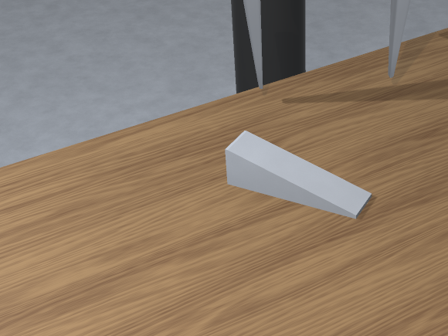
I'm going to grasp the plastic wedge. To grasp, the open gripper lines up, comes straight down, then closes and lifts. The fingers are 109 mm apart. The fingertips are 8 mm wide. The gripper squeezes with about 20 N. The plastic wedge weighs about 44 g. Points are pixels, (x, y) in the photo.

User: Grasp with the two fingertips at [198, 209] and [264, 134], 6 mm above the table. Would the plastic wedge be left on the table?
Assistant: No.
